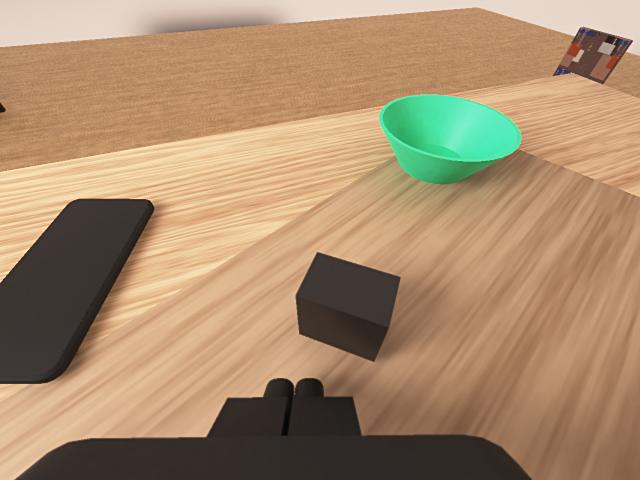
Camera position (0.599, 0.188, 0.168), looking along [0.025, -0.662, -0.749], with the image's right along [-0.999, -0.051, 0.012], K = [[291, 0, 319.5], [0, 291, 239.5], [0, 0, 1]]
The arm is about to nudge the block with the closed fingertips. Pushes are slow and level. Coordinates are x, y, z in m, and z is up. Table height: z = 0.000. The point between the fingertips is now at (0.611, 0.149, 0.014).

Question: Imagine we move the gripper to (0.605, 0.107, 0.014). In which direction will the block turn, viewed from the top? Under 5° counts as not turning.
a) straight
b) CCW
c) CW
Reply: c

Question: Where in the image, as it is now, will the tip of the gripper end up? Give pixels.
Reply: (312, 311)

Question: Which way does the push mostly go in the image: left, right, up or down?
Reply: up
